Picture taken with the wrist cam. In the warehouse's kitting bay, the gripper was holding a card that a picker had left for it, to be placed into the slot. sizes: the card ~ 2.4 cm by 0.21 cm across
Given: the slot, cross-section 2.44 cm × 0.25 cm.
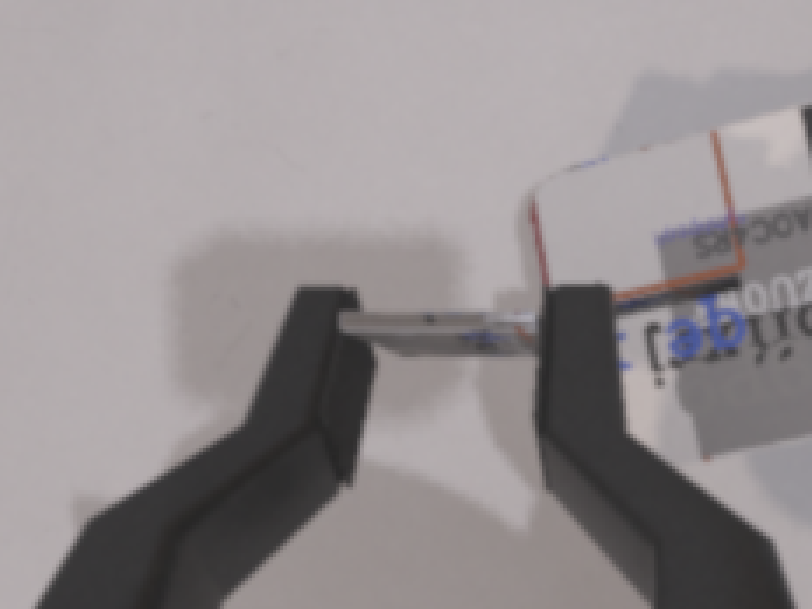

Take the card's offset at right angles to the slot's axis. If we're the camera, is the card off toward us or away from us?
away from us
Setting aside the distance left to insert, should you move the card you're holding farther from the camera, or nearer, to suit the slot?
Nearer
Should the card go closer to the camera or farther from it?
Closer
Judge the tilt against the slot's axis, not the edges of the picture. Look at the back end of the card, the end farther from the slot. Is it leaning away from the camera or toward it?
Toward it
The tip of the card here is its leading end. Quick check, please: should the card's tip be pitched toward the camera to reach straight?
Yes
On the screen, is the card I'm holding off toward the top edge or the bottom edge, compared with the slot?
bottom
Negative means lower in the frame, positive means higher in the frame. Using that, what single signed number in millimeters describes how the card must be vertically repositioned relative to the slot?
+10.8 mm
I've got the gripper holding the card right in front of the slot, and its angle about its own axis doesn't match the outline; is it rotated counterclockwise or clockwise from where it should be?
It's rotated 9° clockwise from where it should be.
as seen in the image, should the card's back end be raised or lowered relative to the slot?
it should be lowered.
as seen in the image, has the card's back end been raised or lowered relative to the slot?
it's been raised.
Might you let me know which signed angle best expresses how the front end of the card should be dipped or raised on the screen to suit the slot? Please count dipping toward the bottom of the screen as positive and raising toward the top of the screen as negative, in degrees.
-7°
